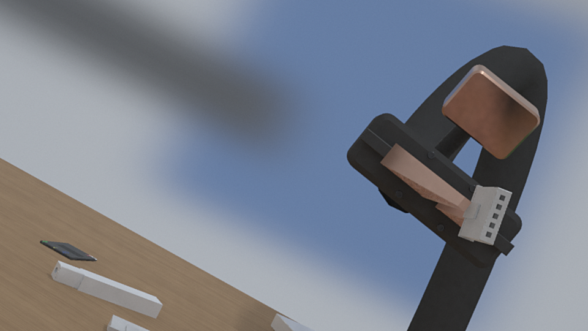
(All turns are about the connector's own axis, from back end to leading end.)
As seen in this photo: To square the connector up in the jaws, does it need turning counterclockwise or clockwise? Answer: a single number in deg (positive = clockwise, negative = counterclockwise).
18
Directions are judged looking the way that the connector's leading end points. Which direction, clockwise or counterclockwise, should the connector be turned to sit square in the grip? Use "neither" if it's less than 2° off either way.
Counterclockwise
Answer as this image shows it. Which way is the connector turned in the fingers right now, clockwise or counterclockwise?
Counterclockwise
